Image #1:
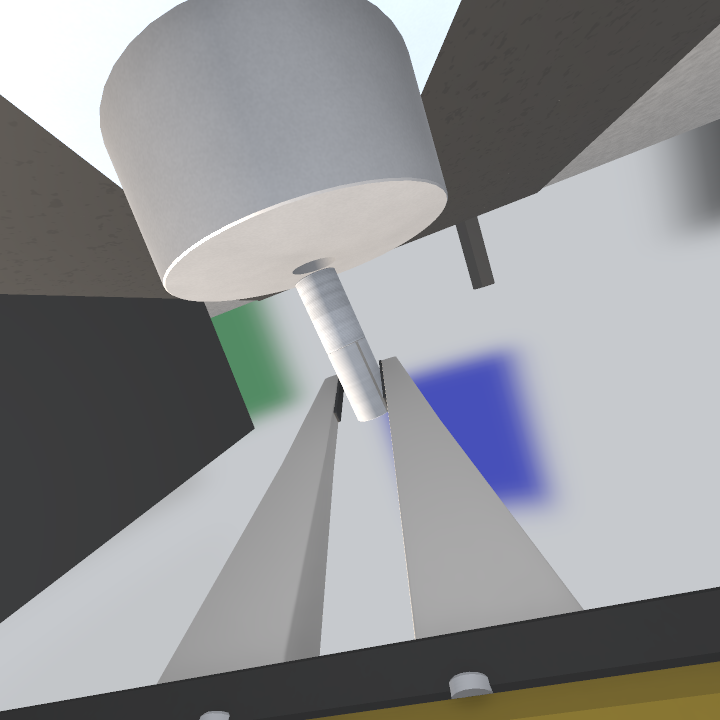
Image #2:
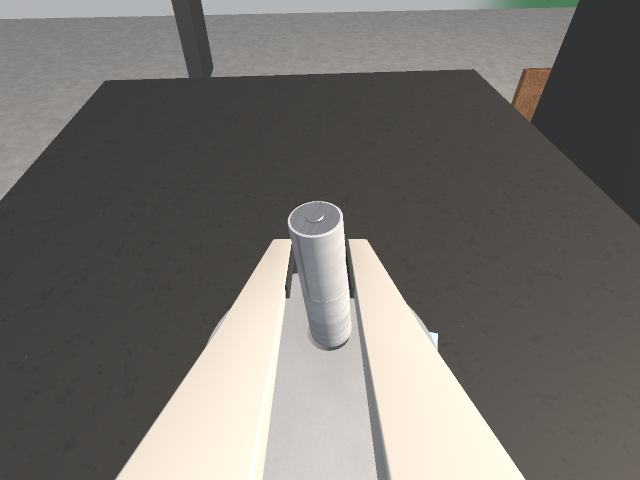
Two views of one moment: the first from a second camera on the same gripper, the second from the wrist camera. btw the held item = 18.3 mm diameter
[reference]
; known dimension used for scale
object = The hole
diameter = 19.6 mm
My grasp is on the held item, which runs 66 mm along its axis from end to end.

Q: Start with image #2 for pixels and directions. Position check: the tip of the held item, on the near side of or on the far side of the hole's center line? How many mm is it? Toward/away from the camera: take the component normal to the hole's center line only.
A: Near side, 1.6 mm

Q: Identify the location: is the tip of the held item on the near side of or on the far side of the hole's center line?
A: Near side

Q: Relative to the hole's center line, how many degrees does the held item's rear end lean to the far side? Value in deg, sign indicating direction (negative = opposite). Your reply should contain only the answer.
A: -1
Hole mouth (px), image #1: [314, 266]
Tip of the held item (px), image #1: [314, 276]
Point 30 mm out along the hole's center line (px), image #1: [337, 332]
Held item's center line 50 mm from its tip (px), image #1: [363, 382]
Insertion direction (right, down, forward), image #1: [-0.32, -0.94, -0.14]
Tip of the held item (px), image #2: [331, 329]
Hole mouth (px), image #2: [328, 331]
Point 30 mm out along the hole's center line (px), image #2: [329, 289]
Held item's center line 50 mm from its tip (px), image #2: [319, 249]
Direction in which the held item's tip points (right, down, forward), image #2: [0.10, 0.72, 0.69]
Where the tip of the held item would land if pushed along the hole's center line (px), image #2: [330, 334]
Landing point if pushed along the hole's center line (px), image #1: [311, 266]
